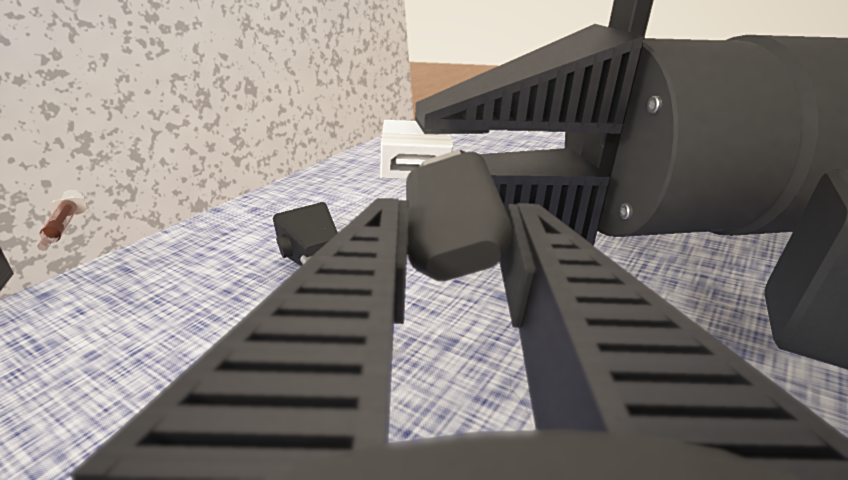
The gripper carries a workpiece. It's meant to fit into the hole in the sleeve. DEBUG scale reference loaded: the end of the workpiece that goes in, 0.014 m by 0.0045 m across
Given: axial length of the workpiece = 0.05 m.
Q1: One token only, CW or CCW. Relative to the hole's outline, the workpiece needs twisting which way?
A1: CW
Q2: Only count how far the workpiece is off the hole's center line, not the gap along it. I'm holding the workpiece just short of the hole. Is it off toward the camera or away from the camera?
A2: It's off toward the camera.
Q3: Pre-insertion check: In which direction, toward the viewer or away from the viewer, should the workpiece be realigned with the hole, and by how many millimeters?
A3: Away from the viewer, 3.3 mm
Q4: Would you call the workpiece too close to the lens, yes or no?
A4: Yes
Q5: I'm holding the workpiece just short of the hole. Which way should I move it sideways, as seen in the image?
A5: Left.
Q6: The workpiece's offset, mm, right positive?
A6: 7.4 mm
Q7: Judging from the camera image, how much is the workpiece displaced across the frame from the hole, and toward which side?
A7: 7.4 mm toward the right
